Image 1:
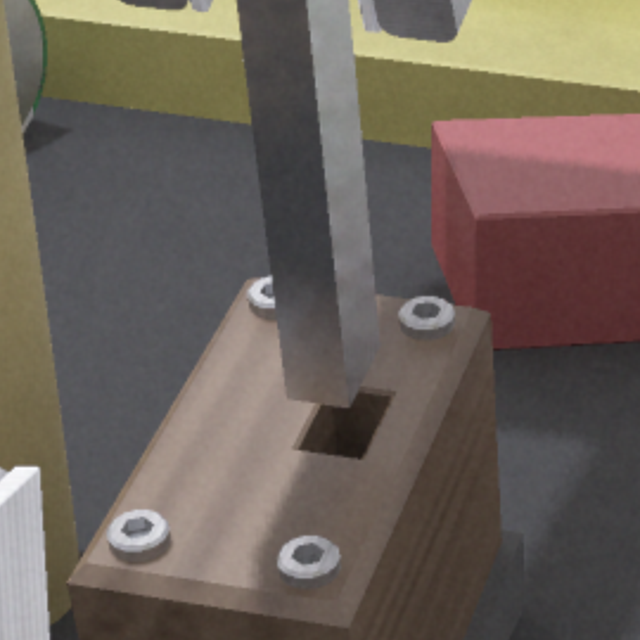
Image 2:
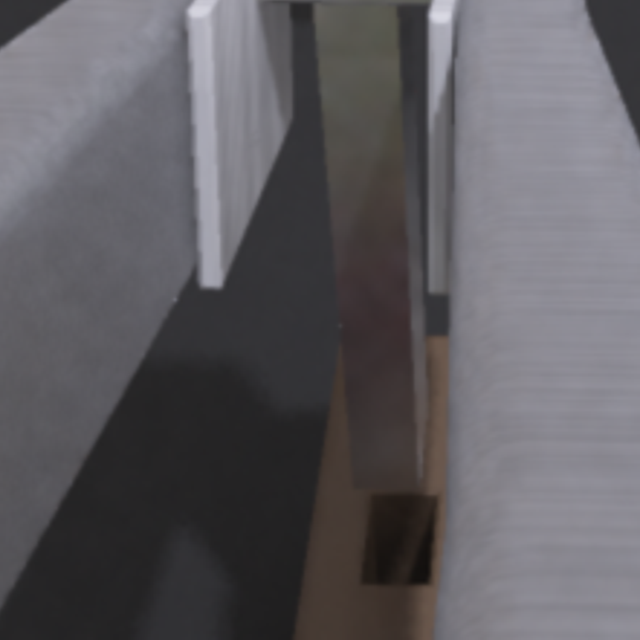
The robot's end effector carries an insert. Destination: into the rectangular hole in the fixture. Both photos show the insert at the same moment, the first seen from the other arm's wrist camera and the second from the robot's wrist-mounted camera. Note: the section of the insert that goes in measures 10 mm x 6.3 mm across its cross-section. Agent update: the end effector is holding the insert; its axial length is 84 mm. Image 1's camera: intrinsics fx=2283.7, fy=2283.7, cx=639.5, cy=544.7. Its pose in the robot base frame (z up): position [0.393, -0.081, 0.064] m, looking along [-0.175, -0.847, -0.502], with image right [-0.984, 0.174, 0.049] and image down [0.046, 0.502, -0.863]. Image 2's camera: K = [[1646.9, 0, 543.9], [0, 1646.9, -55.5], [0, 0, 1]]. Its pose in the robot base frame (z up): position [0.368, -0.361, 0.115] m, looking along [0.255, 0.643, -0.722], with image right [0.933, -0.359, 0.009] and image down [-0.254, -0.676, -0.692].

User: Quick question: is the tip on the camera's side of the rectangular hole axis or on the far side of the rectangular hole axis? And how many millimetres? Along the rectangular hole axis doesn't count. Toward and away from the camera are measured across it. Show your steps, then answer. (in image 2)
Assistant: Image 2: tip at (391, 447), rectangular hole at (399, 535)
Image 1: tip at (334, 372), rectangular hole at (344, 419)
Let g be the gap along the axis, d the offset away from image 2's camera, and s the offset to the right in image 2
s ≈ -0.3 mm
In image 2 it looks 8.2 mm out along the axis: 0.59 g + 0.8 d = 8.2
In image 1 it looks 4.7 mm out along the axis: 0.78 g - 0.61 d + 0.15 s = 4.7
Solving: g = 8.9 mm, d = 3.7 mm
Final answer: Far side, 3.7 mm
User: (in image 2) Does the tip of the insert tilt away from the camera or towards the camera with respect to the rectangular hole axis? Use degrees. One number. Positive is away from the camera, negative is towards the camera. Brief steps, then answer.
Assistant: If it were straight, the insert would be seen about 39° from end-on
It's seen about 39° from end-on
Its rear end leans 39 - 39 = 0°
Final answer: 0
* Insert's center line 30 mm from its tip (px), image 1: (305, 107)
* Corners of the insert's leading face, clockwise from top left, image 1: (319, 338), (380, 346), (349, 408), (286, 399)
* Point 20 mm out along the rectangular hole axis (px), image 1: (327, 258)
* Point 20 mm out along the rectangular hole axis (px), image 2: (391, 399)
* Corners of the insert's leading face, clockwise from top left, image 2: (364, 405), (427, 407), (419, 490), (352, 489)
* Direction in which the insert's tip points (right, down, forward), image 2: [-0.01, 0.83, 0.56]
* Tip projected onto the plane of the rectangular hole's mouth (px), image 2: (394, 505)
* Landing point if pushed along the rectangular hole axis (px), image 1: (341, 442)
